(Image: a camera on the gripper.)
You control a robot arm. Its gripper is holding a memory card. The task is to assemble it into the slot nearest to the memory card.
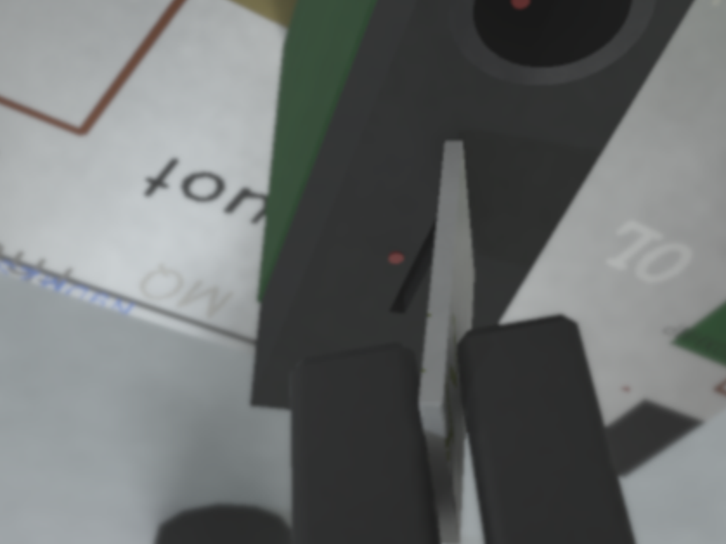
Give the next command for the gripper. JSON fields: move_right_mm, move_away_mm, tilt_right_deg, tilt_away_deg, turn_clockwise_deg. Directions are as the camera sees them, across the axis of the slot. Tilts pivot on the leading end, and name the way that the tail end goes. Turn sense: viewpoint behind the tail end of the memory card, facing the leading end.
{"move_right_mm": -5.6, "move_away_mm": 12.9, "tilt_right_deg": 10, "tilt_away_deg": 3, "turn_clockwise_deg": 24}
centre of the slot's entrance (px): [423, 260]
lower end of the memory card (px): [460, 209]
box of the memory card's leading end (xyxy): [445, 139, 473, 271]
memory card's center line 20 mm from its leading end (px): [449, 358]
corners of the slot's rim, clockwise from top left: [444, 200], [461, 203], [404, 314], [388, 311]
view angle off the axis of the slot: 54°
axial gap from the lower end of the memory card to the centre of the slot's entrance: 2.6 mm
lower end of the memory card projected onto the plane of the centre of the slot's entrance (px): [458, 192]
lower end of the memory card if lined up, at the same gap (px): [425, 276]
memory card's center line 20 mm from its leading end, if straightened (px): [481, 362]
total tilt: 10°
